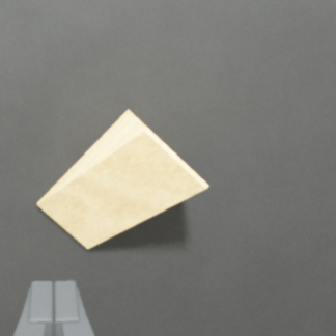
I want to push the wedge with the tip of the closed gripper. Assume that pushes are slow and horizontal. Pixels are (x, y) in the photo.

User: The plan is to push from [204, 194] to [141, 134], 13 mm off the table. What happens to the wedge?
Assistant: It slides, and turns counterclockwise by about 50° (seen from above).
